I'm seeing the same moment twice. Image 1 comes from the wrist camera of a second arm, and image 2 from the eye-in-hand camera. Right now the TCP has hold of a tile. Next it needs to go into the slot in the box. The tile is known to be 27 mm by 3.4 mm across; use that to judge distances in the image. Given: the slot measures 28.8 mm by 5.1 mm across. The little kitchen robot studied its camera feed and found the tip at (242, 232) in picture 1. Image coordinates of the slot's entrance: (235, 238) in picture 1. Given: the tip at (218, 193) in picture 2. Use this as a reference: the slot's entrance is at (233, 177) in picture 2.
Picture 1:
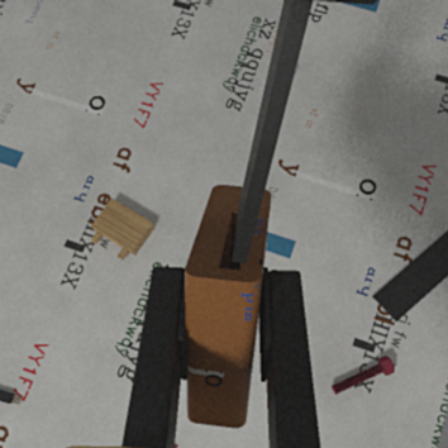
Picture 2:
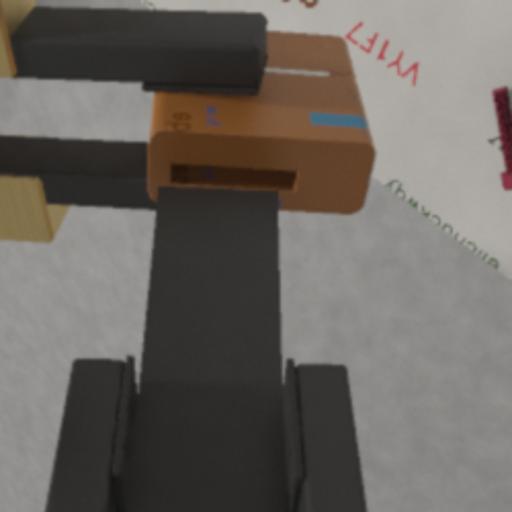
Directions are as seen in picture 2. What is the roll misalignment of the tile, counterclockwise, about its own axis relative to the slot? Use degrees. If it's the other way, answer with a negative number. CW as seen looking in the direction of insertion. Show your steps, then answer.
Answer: Across its tip, its midline runs from (158, 191) to (277, 195)
Matched to the slot, that would run from (158, 189) to (277, 198)
So it's rolled about 3° counterclockwise
Final answer: 3

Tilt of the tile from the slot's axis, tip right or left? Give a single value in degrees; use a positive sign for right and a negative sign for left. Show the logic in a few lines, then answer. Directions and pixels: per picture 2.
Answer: Tip at (218, 193)
50 mm back along its center line: (211, 369)
If it were straight, that would be at (220, 344)
The difference has a component of 10.2 px left
At about 5.28 px/mm, that's 10.2 / 5.28 = 1.9 mm
Its back end leans asin(1.9 / 50) = 2° that way, so its tip points right
Final answer: 2

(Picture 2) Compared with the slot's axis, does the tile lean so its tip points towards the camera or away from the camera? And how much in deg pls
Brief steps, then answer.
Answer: If it were straight, the tile would be seen about 32° from end-on
It's seen about 40° from end-on
Its back end leans 40 - 32 = 8° away from the camera, so its tip points towards the camera
Final answer: towards, 8°

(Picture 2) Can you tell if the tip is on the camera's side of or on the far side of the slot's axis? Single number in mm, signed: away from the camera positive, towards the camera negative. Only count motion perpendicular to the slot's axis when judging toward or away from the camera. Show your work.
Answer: Picture 2: tip at (218, 193), slot at (233, 177)
Picture 1: tip at (242, 232), slot at (235, 238)
Let g be the gap along the axis, d the offset away from picture 2's camera, and s the offset to the right in picture 2
s ≈ -3.7 mm
In picture 2 it looks 3.3 mm out along the axis: 0.52 g + 0.85 d + 0.02 s = 3.3
In picture 1 it looks 1.6 mm out along the axis: 0.86 g + 0.01 d + 0.52 s = 1.6
Solving: g = 4.1 mm, d = 1.5 mm
Final answer: 1.5
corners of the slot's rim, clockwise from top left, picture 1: (232, 211), (250, 213), (239, 269), (218, 267)
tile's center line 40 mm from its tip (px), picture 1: (280, 66)
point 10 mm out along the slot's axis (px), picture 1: (237, 203)
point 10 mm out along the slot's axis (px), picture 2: (234, 202)
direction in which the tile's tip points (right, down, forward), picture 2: [0.02, -0.84, 0.54]
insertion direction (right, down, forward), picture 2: [-0.02, -0.76, 0.65]
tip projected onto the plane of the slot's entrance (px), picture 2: (217, 183)
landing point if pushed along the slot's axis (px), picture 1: (241, 245)

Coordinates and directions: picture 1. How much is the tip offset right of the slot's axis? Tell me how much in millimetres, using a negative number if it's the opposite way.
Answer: 1.5

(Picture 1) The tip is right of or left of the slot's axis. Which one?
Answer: right

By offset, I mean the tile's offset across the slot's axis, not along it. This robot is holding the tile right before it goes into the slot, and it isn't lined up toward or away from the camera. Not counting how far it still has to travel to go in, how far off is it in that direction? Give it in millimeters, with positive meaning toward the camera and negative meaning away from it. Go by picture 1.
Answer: +3.6 mm

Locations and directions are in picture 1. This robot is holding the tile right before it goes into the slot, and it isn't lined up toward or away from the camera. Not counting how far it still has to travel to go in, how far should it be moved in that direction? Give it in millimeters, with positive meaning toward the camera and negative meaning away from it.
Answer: -3.6 mm
